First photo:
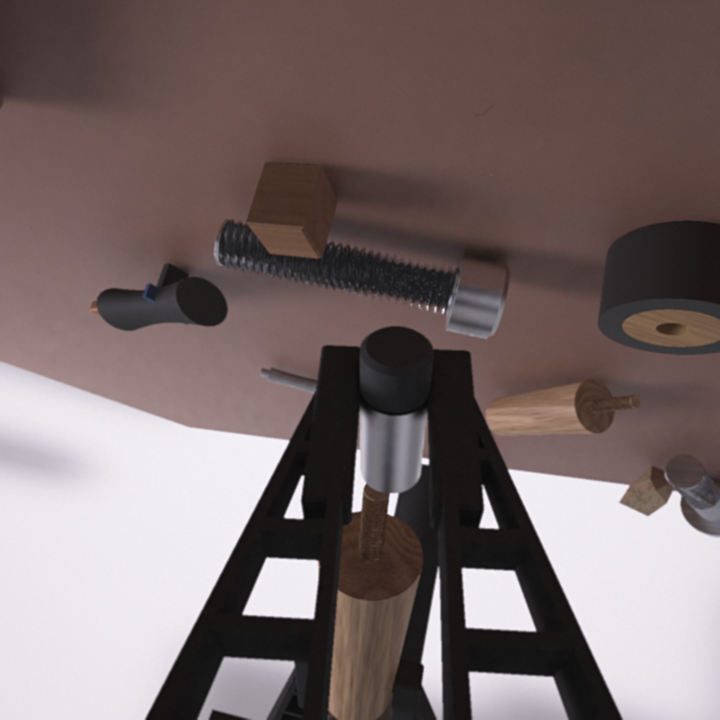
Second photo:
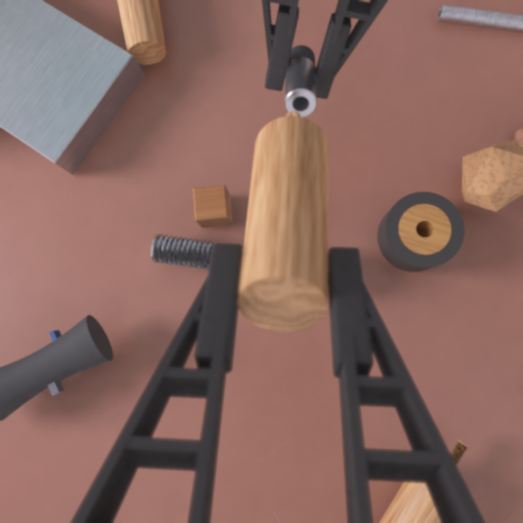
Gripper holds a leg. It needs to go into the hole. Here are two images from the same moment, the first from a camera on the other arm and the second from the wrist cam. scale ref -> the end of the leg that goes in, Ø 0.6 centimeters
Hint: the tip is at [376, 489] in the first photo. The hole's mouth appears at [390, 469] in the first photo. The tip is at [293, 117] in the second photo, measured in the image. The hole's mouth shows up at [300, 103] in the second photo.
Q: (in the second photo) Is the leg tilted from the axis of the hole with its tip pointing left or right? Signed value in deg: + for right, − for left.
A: 1

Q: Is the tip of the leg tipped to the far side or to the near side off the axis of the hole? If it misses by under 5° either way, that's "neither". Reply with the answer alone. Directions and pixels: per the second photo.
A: far side

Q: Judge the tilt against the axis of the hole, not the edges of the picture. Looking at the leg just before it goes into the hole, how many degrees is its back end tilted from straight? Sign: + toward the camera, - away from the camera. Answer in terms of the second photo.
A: +7°

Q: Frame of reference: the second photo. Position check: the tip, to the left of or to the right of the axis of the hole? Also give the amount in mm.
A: left, 2.7 mm

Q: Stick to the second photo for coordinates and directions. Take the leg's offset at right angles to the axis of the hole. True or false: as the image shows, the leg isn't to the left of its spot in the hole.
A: False
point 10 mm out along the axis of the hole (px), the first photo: [388, 497]
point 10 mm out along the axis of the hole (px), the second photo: [300, 119]
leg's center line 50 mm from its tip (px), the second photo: [288, 202]
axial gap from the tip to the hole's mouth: 8.4 mm
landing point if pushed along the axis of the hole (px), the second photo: [293, 104]
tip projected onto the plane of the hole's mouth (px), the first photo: [377, 465]
